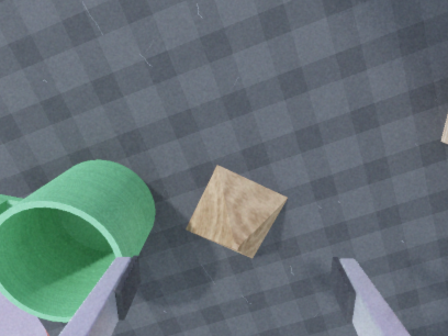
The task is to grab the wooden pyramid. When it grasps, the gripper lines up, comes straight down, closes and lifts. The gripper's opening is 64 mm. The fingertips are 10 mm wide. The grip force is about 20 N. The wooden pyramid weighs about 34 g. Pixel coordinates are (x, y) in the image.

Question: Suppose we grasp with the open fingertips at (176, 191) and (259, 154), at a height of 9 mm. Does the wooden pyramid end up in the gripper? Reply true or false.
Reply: false
